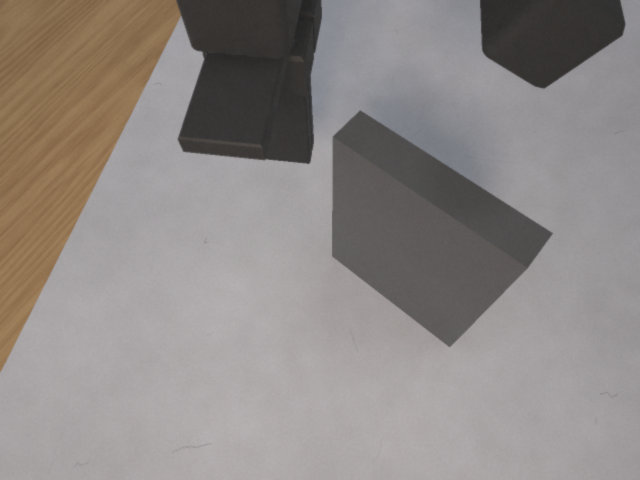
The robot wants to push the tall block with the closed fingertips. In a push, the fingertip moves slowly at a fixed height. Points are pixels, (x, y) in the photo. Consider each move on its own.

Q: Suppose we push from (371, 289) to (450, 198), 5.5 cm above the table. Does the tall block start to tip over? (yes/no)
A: yes

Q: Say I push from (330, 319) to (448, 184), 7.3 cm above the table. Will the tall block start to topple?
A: Yes.
